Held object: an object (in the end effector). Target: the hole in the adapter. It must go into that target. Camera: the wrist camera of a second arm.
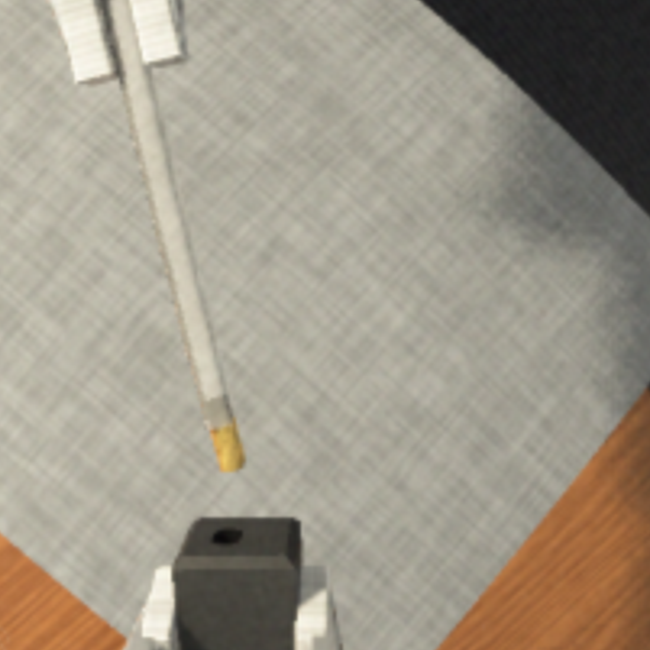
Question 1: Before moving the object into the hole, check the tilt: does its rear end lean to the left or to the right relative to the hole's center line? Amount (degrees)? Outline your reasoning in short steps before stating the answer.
Tip at (233, 464)
50 mm back along its center line: (160, 178)
If it were straight, that would be at (220, 169)
The difference has a component of 59.7 px to the left
At about 6.3 px/mm, that's 59.7 / 6.3 = 9.5 mm
Its rear end leans asin(9.5 / 50) = 11° that way, so its tip points to the right
Answer: Left, 11°
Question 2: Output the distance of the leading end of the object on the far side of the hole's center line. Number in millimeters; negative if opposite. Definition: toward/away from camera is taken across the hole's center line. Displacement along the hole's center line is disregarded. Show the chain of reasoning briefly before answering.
Tip at (233, 464), hole at (227, 536)
Gap along the axis ≈ 18.4 mm
Pushed straight in, it lands at (239, 562)
Its miss has a component of 26.4 px nearer to the camera
Scale that way ≈ 2.05 px/mm
Offset = 26.4 / 2.05 = 12.9 mm
Answer: -12.9
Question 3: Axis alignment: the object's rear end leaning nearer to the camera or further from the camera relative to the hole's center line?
Nearer
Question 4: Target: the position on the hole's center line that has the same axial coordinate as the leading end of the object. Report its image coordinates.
(221, 445)
